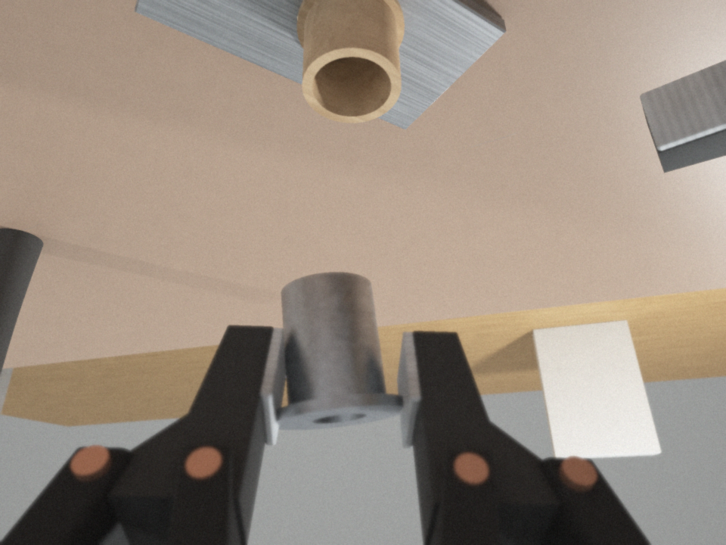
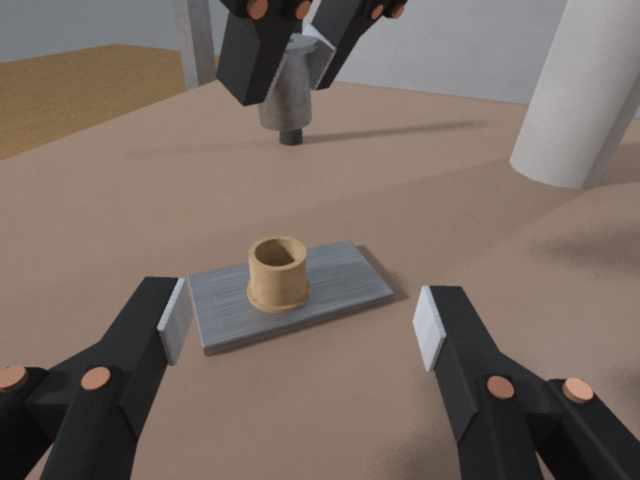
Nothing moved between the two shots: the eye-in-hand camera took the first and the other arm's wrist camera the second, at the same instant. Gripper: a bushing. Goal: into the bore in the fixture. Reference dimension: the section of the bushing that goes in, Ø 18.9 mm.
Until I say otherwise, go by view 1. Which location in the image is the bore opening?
(351, 88)
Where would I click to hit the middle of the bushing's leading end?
(326, 290)
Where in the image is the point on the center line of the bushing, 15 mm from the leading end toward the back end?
(333, 361)
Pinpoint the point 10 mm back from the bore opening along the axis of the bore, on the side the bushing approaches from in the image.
(352, 118)
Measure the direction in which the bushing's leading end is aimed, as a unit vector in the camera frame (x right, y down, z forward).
[-0.12, -0.91, 0.39]
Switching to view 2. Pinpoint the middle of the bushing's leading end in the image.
(286, 120)
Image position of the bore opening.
(277, 251)
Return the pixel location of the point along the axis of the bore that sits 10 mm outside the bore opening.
(277, 233)
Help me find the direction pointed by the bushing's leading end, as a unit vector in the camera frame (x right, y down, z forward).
[0.04, 0.78, 0.63]
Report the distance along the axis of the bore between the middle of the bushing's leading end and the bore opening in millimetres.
57 mm
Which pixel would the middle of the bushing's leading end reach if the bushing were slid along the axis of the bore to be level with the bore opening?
(287, 246)
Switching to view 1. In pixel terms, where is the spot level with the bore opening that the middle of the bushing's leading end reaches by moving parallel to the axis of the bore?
(328, 87)
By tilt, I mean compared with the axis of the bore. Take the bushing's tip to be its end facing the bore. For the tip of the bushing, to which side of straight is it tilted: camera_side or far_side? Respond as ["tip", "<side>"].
["tip", "camera_side"]
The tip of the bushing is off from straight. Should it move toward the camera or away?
away
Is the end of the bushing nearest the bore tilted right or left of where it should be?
left
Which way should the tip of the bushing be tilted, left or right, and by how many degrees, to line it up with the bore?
Right, 5.6 degrees
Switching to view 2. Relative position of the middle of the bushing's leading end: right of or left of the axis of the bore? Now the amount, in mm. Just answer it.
4 mm right
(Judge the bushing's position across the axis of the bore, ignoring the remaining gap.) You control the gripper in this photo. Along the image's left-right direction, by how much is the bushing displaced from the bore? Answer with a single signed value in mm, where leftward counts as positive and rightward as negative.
-4 mm
